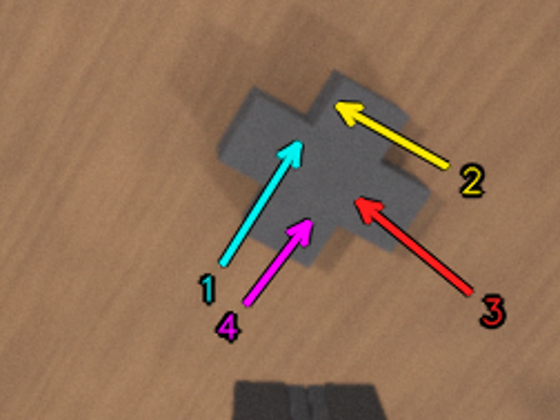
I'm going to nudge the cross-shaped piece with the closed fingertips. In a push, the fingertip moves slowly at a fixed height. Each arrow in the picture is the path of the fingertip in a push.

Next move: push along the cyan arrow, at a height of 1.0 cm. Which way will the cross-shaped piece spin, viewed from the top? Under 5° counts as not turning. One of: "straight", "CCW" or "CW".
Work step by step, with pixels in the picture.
The push goes from [223, 263] to [297, 145].
In the picture, it goes mostly up.
The center of mass is at [321, 168].
The push's line passes left of the center of mass.
Pushing up, left of the center of mass, turns it clockwise.
Answer: CW
